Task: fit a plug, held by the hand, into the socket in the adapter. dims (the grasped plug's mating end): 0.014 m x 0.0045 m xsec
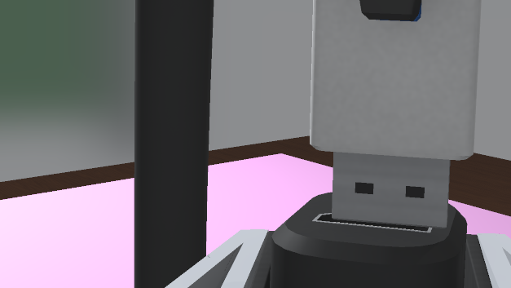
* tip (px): (390, 218)
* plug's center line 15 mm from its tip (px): (395, 99)
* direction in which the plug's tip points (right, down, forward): [-0.03, 0.99, 0.12]
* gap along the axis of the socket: 1.4 mm
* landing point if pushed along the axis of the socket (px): (389, 230)
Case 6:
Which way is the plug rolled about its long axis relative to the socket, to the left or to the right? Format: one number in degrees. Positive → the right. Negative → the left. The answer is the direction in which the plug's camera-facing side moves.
2.4
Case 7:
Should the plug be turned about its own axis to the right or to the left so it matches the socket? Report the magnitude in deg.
2.4 deg left
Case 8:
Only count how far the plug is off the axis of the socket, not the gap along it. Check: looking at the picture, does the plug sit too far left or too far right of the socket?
Too far right
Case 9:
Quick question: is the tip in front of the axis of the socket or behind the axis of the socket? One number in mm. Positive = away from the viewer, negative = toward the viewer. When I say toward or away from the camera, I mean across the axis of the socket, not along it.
-3.8
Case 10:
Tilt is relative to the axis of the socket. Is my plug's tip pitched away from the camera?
Yes.
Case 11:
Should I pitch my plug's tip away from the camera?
No.
